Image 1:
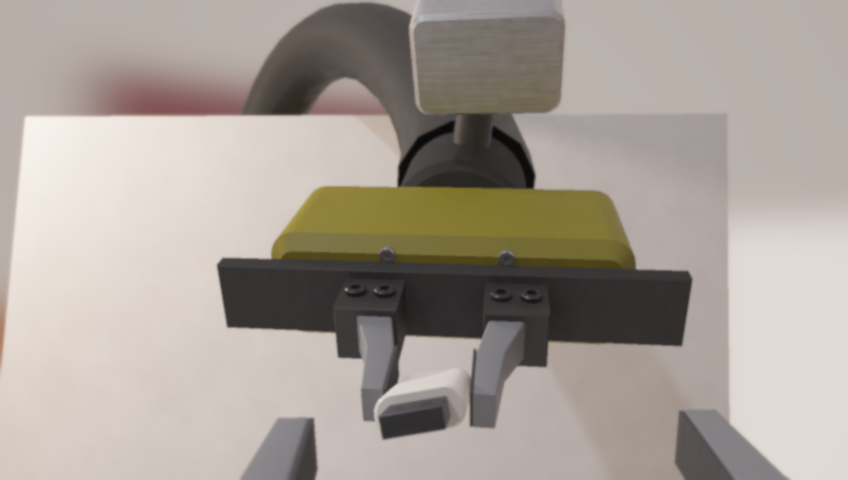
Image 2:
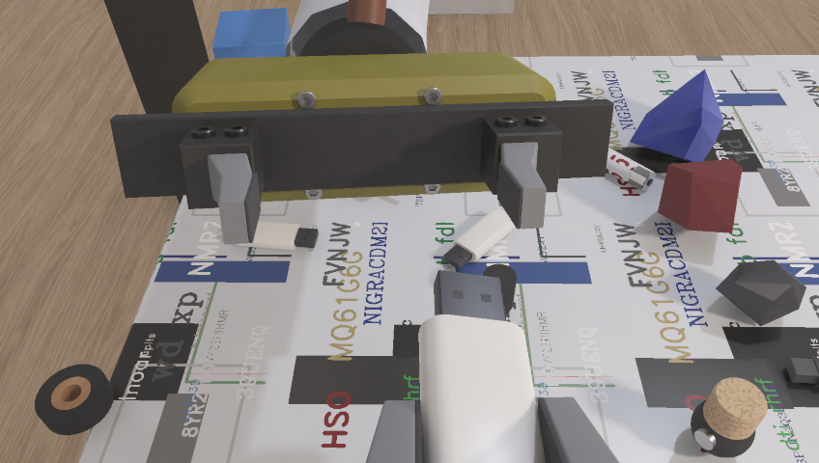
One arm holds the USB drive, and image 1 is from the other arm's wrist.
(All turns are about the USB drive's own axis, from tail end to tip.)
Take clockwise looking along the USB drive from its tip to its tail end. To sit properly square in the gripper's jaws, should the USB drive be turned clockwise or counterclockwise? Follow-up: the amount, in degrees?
12° clockwise
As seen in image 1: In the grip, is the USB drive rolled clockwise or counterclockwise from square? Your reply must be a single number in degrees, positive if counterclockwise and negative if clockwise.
12
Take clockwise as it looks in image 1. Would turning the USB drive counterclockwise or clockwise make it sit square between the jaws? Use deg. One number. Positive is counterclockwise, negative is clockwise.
-12
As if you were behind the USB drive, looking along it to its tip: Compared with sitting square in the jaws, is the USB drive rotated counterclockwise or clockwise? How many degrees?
12° clockwise
